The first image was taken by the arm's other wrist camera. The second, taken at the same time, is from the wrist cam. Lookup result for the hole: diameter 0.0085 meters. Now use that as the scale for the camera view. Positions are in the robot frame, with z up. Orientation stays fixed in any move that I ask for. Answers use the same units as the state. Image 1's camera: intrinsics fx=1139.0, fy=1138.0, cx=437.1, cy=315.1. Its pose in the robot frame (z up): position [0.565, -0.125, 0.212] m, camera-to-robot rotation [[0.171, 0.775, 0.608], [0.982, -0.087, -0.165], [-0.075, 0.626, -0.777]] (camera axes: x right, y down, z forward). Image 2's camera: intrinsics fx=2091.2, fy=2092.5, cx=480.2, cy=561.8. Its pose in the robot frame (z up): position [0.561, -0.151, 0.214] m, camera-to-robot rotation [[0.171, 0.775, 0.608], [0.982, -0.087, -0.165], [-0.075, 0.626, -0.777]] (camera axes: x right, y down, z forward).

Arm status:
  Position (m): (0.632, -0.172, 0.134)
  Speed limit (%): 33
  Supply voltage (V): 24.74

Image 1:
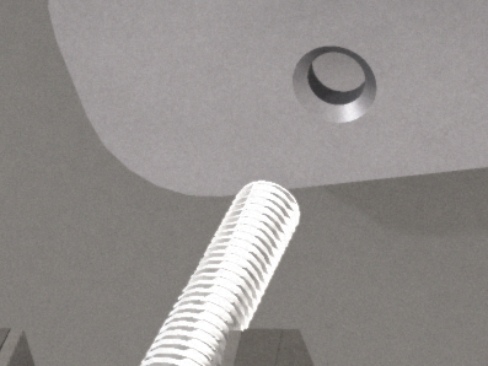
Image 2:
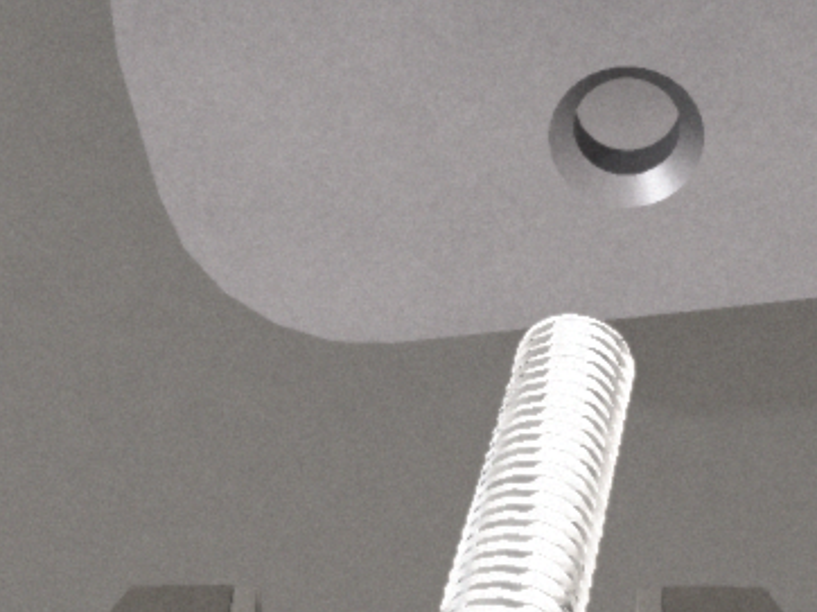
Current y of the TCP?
-0.172 m

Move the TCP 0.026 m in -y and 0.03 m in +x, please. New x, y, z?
(0.662, -0.198, 0.134)

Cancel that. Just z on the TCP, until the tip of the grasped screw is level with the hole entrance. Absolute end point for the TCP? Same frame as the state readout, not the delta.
(0.632, -0.172, 0.099)
